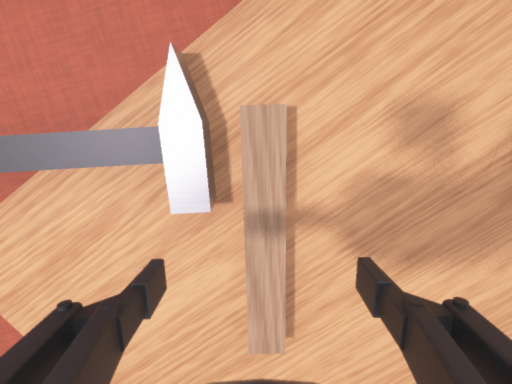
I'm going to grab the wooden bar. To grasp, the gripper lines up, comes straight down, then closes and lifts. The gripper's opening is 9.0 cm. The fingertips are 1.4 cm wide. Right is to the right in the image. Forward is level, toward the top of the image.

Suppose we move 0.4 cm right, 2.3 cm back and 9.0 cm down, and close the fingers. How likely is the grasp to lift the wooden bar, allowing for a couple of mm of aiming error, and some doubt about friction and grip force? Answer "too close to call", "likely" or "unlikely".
too close to call

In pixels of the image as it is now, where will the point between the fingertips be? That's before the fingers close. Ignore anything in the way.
(264, 240)

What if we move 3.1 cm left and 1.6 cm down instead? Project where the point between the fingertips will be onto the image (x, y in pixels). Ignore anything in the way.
(202, 257)

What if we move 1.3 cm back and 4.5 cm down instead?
(260, 255)

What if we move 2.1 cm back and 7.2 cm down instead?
(259, 248)

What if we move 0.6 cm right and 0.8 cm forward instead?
(273, 258)

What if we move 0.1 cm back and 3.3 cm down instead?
(260, 245)

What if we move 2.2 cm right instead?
(307, 273)

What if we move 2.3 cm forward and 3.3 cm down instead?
(260, 207)

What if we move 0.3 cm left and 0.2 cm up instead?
(254, 275)
